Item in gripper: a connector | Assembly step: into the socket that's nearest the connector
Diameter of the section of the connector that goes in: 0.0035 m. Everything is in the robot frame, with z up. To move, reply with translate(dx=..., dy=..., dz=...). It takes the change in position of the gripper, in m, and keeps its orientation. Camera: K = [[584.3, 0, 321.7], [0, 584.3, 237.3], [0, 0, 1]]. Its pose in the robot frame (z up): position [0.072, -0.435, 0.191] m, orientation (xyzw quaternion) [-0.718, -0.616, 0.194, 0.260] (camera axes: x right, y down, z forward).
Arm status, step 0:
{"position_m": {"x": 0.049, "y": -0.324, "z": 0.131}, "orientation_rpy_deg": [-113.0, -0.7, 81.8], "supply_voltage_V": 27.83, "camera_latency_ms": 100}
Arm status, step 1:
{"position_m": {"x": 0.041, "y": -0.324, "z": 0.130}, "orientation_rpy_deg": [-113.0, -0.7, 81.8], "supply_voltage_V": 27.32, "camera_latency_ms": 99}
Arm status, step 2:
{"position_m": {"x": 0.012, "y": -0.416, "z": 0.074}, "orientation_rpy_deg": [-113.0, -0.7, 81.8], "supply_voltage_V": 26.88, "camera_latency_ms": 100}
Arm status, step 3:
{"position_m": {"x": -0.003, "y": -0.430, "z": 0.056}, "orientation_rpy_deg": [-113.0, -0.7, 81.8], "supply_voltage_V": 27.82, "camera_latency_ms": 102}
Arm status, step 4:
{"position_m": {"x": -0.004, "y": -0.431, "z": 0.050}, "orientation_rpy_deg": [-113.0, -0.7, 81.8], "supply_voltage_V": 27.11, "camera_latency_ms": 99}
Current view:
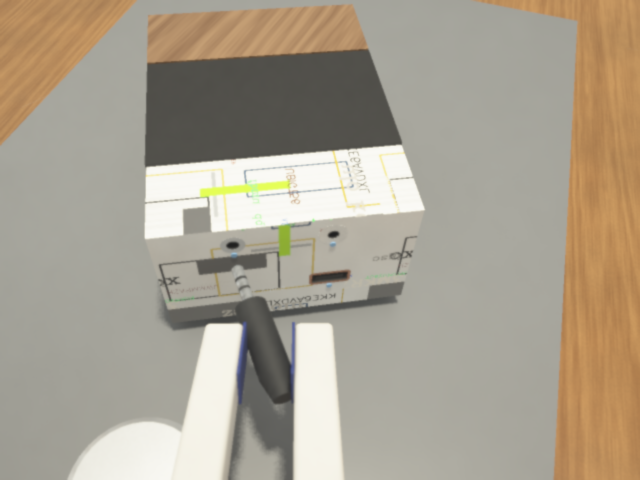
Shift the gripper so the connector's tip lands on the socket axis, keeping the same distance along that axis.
translate(dx=0.000, dy=-0.001, dz=0.000)
